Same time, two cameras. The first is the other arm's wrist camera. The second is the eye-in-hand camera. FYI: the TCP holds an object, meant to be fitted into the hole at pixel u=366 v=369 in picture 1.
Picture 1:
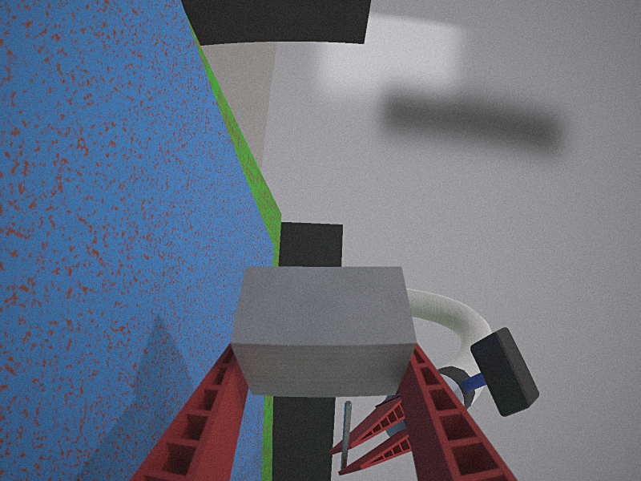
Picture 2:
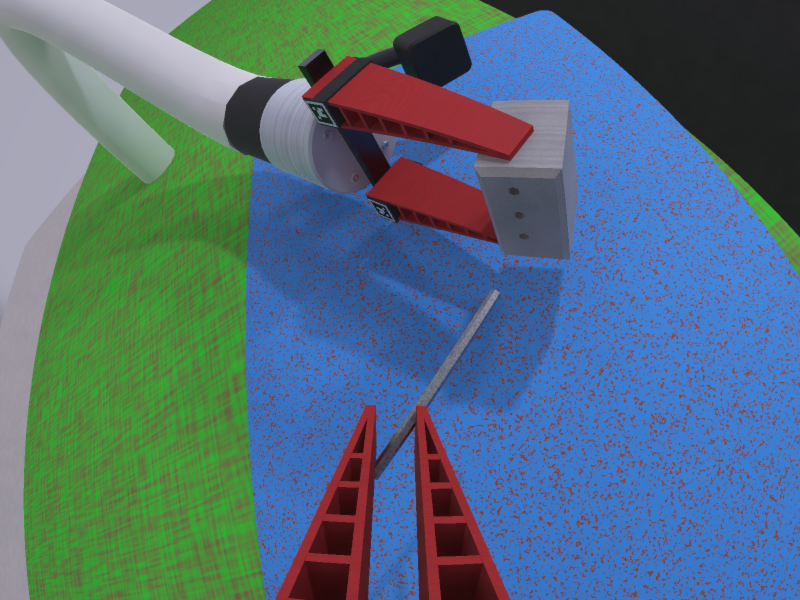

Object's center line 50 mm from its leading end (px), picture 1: (344, 453)
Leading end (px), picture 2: (496, 291)

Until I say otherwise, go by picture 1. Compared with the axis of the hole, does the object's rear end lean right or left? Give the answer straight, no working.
Right

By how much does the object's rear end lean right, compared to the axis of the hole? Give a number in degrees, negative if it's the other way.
4
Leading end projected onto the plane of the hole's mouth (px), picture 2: (517, 200)
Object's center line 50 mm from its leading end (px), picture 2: (410, 423)

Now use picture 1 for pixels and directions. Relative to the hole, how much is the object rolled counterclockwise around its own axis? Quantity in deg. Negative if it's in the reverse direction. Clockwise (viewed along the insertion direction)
1
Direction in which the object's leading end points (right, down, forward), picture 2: [0.56, -0.80, 0.22]
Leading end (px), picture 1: (348, 402)
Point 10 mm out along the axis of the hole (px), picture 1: (364, 379)
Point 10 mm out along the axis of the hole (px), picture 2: (509, 212)
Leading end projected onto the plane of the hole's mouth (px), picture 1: (353, 368)

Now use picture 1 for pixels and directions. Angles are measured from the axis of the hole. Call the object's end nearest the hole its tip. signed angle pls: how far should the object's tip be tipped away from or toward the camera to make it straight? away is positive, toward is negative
-18°

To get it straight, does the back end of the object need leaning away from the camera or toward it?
Away from the camera
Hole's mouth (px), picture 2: (513, 191)

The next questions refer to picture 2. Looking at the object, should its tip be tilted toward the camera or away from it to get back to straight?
away
